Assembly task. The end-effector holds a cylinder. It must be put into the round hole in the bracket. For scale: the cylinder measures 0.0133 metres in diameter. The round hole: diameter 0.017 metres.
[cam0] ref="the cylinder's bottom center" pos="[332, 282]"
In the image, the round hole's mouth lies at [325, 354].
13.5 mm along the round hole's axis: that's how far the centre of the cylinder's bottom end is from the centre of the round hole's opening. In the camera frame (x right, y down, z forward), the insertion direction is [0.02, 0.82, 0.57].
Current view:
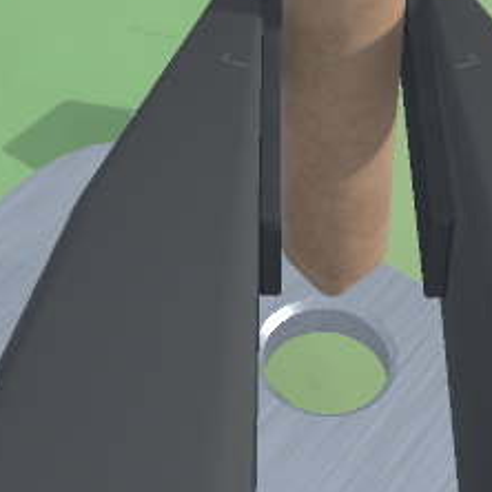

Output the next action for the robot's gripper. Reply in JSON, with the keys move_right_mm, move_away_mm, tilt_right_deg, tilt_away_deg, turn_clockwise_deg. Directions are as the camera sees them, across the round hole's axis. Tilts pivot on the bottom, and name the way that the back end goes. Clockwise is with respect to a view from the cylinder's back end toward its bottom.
{"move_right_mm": -0.5, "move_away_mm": -0.6, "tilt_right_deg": 0, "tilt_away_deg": 0, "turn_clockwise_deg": 0}
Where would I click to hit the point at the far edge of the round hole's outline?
[327, 303]
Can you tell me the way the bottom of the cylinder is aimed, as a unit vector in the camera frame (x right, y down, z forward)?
[0.02, 0.82, 0.57]
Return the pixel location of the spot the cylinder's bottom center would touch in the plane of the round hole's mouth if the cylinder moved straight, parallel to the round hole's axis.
[329, 350]
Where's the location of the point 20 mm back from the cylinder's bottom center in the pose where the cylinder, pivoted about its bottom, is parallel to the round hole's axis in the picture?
[336, 170]
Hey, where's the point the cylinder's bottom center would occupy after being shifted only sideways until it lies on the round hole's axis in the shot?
[328, 286]
